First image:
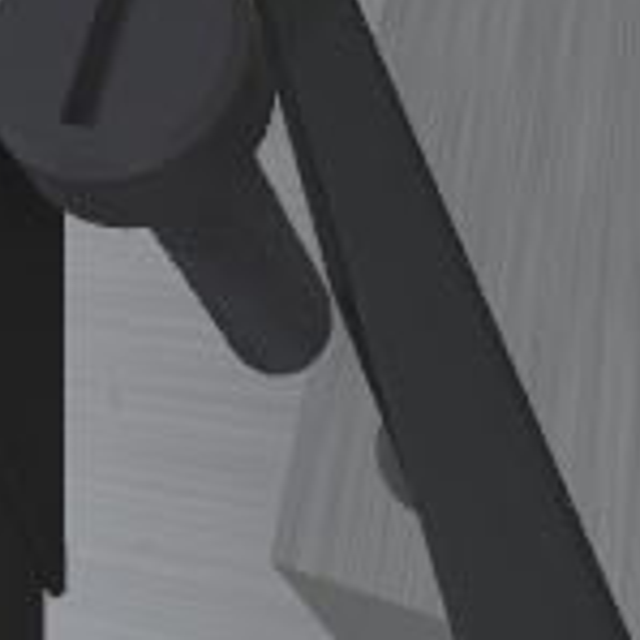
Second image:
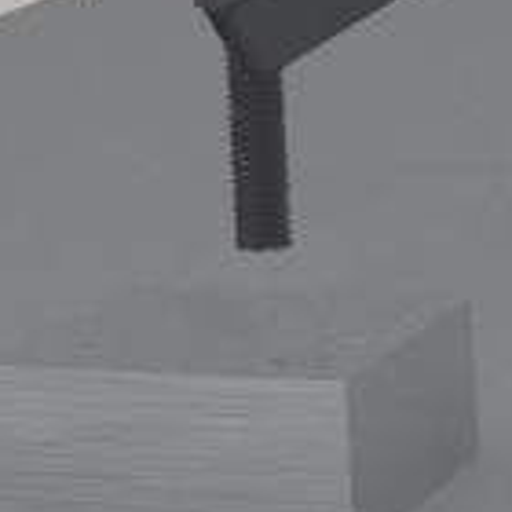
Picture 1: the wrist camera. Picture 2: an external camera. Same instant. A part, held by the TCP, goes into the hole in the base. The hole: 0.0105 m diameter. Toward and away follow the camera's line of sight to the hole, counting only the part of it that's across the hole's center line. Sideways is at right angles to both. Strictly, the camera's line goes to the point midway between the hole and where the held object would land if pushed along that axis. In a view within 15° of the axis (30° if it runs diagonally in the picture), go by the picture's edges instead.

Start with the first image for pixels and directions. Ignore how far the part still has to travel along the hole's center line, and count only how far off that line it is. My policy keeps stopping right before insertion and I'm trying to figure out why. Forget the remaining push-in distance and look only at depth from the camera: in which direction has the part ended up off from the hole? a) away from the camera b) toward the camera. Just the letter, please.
a
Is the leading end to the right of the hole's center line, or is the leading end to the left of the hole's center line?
Left
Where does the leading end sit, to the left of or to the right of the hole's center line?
Left
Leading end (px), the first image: (279, 318)
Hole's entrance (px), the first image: (431, 453)
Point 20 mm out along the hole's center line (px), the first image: (396, 377)
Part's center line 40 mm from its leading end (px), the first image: (148, 101)
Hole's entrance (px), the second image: (301, 361)
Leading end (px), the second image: (263, 246)
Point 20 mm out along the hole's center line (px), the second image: (295, 246)
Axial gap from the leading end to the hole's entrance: 22.1 mm
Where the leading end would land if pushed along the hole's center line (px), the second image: (270, 374)
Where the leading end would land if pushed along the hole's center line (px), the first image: (328, 403)
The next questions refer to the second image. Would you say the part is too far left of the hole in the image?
Yes
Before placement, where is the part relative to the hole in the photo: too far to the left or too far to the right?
It's too far to the left.
